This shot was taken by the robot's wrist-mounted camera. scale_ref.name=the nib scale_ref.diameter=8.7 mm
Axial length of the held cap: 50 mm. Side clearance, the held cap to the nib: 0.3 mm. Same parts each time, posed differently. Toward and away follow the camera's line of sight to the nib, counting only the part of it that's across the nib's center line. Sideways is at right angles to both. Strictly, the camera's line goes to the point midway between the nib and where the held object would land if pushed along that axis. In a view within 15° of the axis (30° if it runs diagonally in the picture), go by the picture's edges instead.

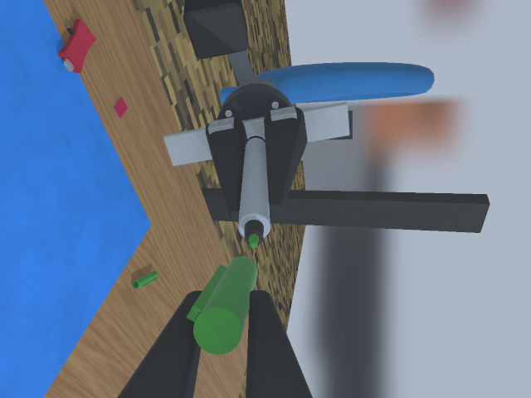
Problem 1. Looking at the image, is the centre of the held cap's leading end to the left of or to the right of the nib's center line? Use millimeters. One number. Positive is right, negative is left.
-4.0
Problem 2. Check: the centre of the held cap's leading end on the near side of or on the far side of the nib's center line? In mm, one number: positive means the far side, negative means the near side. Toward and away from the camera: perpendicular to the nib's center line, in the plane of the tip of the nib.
-0.7
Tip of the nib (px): [253, 245]
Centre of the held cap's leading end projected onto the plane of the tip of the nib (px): [243, 243]
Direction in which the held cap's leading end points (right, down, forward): [0.05, -0.09, 0.99]

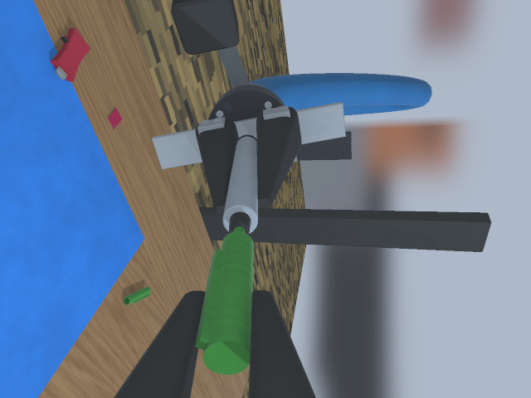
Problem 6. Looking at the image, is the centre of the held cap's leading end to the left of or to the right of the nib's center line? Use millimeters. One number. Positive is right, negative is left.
0.0
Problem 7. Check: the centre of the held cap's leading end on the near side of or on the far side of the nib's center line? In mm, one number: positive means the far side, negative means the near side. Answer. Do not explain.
0.0
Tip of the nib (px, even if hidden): [238, 238]
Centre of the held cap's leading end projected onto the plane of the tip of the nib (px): [238, 238]
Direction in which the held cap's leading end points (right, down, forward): [-0.01, -0.43, 0.90]

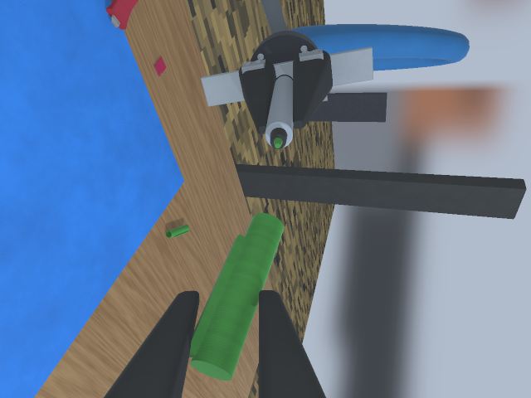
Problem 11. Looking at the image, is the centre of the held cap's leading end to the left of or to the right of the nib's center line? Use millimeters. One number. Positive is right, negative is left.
-0.3
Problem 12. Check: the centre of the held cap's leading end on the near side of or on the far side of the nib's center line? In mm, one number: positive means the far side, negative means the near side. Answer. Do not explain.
2.5
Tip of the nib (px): [277, 146]
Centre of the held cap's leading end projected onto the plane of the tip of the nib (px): [276, 150]
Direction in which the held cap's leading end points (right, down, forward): [0.30, -0.71, 0.64]

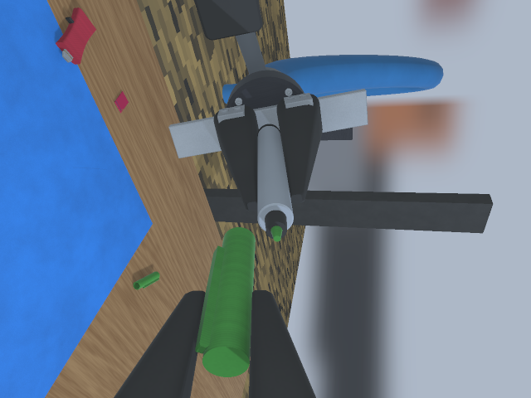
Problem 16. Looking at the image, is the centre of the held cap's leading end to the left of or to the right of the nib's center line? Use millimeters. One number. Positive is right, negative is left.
-13.5
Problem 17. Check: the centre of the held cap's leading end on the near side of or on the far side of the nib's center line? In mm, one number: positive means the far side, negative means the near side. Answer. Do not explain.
-0.2
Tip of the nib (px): [277, 238]
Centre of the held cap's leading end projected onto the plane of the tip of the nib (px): [239, 238]
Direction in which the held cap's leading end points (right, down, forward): [0.00, -0.50, 0.87]

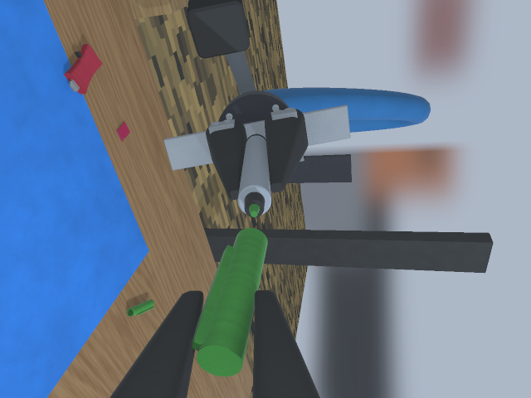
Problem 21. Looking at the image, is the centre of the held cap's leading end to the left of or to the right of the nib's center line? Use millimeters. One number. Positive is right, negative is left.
-0.4
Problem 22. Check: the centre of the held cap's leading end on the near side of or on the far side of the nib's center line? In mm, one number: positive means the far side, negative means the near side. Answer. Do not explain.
4.1
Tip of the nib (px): [254, 214]
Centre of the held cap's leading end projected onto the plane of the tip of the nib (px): [252, 223]
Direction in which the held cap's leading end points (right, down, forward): [0.13, -0.49, 0.86]

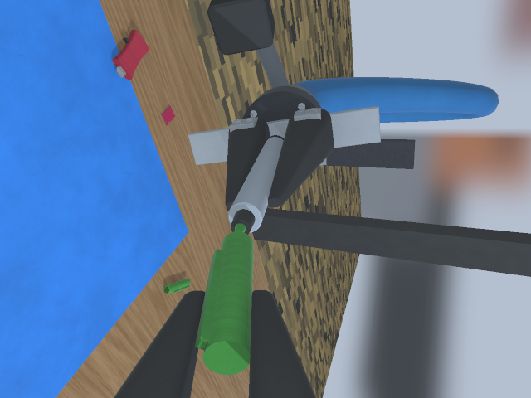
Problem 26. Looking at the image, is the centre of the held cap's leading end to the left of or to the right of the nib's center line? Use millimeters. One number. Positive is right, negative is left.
1.5
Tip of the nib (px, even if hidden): [237, 235]
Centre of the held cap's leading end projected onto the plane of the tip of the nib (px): [241, 236]
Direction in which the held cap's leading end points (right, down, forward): [-0.01, -0.43, 0.90]

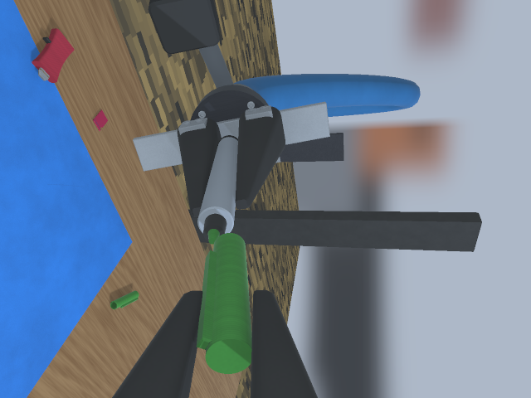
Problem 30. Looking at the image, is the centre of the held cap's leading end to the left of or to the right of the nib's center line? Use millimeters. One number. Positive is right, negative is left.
6.3
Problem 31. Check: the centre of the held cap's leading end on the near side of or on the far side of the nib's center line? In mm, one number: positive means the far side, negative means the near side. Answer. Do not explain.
0.9
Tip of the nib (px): [212, 241]
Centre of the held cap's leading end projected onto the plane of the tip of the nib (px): [229, 245]
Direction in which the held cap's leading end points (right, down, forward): [-0.09, -0.42, 0.91]
